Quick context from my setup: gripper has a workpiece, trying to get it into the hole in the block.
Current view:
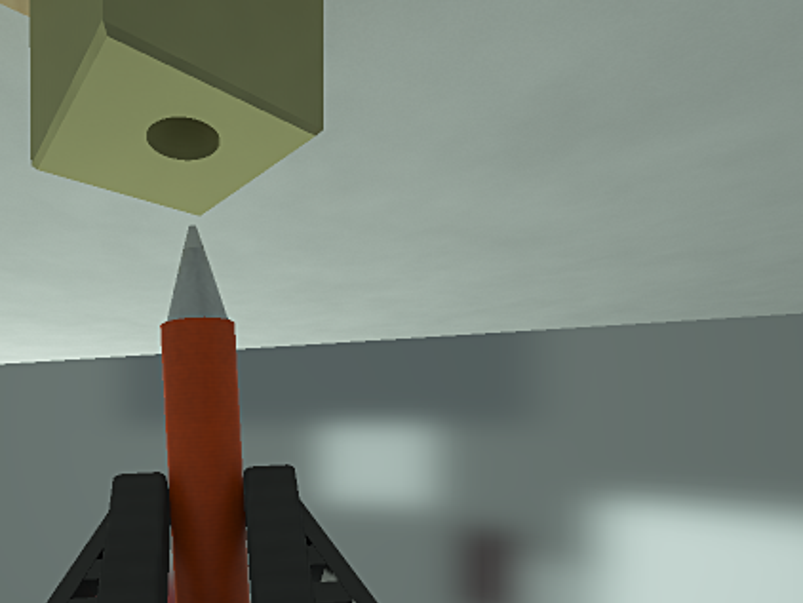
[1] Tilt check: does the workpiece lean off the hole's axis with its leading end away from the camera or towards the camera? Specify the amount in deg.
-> Away, 1°

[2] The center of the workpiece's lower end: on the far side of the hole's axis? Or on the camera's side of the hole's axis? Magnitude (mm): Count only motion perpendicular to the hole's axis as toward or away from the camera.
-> Camera's side, 7 mm

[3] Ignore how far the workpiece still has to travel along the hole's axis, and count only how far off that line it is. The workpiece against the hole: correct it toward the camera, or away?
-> away

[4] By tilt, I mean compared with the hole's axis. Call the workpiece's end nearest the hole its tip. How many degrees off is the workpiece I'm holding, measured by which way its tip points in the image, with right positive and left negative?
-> -3°
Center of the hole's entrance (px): x=183, y=140
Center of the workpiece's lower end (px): x=192, y=226
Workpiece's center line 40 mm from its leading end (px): x=208, y=518
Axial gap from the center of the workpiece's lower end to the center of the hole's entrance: 16 mm
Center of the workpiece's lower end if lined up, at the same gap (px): x=184, y=245
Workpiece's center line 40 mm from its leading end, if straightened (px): x=193, y=518
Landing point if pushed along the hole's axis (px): x=191, y=109
